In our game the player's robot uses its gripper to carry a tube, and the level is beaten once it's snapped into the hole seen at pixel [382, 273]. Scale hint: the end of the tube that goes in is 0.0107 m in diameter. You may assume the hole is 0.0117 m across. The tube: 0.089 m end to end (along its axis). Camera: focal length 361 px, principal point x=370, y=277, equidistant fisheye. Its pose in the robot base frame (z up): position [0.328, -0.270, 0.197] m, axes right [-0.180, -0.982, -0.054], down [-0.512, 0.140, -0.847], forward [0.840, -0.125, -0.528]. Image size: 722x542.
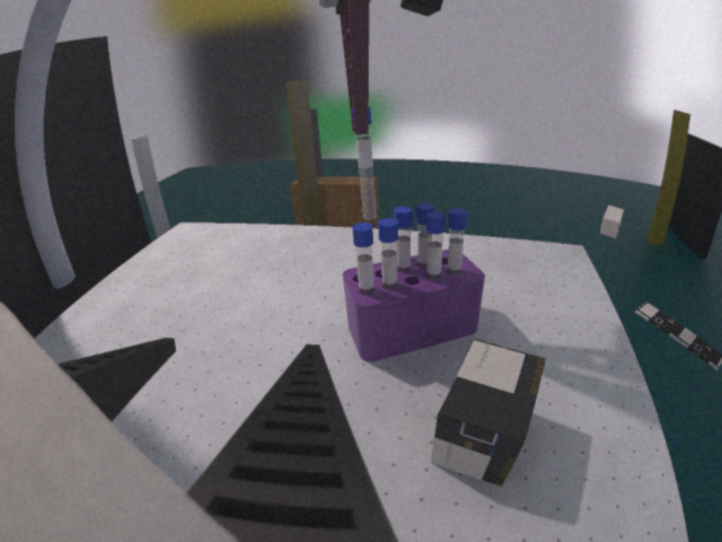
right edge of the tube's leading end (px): x=376, y=217
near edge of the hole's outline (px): x=382, y=277
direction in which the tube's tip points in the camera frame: [0.07, 0.81, 0.58]
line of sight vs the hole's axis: 58.6°
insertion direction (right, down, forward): [0.05, 0.85, 0.53]
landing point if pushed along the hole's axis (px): x=372, y=252
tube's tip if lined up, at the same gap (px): x=380, y=236

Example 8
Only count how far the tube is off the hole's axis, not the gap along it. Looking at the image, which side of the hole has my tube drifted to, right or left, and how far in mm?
Left, 7.3 mm

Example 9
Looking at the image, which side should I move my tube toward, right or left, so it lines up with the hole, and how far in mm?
Right, 7.3 mm

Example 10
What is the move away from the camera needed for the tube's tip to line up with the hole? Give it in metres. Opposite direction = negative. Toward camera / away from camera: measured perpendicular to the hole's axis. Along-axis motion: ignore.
-0.0361

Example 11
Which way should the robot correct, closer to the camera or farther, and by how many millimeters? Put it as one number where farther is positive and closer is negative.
-36.1 mm

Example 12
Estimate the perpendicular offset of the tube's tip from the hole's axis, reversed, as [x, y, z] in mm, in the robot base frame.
[-36.9, -1.0, 0.0]

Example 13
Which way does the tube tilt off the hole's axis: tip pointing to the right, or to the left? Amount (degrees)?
right, 1.1°

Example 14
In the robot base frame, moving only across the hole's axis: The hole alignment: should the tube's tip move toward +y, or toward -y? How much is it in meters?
-y, 0.0010 m

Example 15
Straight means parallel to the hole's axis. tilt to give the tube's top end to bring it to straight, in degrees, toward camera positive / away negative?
-3.5°

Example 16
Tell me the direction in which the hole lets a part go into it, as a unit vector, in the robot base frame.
[0.00, 0.00, -1.00]

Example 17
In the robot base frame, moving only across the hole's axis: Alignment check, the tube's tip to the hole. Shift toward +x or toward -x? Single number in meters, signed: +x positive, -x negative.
-0.0369
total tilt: 3.6°
